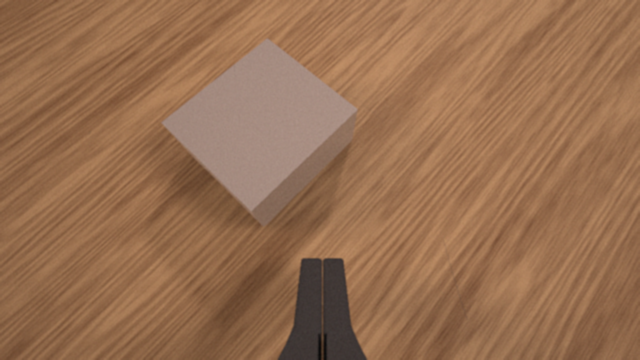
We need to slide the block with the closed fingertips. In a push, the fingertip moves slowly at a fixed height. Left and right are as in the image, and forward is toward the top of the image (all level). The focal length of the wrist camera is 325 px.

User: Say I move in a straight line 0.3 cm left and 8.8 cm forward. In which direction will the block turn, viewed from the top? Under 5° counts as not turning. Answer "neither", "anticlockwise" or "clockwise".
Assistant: anticlockwise

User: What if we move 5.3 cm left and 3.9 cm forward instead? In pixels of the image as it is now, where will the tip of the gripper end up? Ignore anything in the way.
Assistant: [201, 185]

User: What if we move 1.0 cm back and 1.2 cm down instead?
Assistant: [322, 305]

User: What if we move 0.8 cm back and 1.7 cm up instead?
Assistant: [322, 300]

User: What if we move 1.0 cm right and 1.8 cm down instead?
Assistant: [344, 281]
